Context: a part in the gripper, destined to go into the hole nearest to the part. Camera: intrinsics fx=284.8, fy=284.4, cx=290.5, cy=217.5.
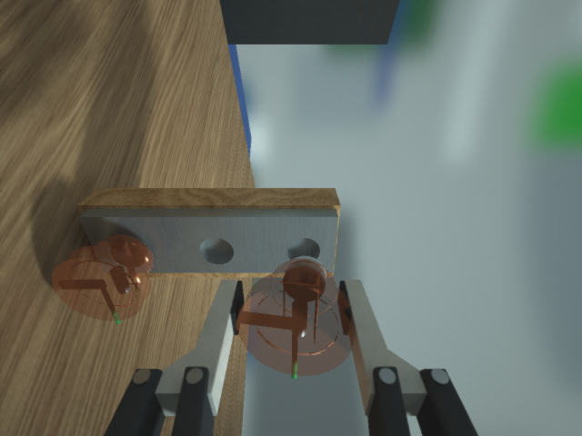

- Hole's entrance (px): (303, 251)
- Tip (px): (306, 272)
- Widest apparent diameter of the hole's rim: 33 px
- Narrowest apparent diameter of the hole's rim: 26 px
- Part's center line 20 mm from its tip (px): (300, 298)
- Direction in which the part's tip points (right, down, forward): [0.16, -0.39, 0.90]
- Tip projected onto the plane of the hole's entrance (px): (303, 238)
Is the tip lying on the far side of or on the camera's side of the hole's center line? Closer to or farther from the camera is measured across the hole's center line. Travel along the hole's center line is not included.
Camera's side
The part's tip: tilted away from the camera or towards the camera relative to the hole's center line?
Away
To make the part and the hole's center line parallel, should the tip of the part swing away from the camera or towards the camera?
Towards
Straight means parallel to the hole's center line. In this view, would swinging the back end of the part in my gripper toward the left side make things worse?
Yes
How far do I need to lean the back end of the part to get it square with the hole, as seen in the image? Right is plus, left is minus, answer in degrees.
8.7°
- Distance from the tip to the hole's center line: 9 mm
